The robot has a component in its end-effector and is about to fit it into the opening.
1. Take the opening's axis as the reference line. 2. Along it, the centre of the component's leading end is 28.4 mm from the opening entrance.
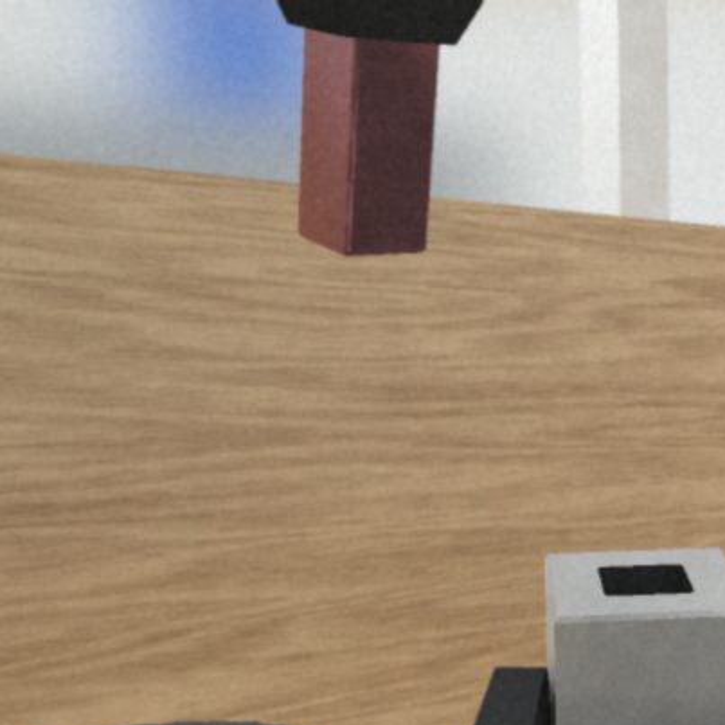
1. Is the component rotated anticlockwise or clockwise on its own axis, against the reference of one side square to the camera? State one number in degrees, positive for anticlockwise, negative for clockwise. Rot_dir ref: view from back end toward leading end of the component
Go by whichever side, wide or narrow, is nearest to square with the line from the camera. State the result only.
+32.7
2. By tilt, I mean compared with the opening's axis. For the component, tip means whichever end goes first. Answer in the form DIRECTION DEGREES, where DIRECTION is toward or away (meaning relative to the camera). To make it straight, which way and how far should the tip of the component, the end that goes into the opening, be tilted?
toward 6.6
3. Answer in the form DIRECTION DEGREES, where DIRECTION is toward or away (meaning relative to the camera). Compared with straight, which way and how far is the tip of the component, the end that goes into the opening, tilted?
away 6.6
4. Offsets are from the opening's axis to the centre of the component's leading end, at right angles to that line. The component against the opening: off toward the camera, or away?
toward the camera
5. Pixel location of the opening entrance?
(644, 579)
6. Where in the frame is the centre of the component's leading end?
(362, 244)
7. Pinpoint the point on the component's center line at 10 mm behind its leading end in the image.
(368, 108)
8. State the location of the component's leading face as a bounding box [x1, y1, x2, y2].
[295, 232, 429, 257]
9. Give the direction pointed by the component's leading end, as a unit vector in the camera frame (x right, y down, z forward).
[-0.13, 0.92, 0.36]
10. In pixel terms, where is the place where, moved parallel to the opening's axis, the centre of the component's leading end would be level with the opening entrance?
(382, 595)
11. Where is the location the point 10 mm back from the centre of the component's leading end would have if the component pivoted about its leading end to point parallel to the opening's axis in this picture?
(354, 107)
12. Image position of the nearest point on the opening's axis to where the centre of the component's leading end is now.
(645, 240)
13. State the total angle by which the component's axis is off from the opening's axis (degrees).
9.4
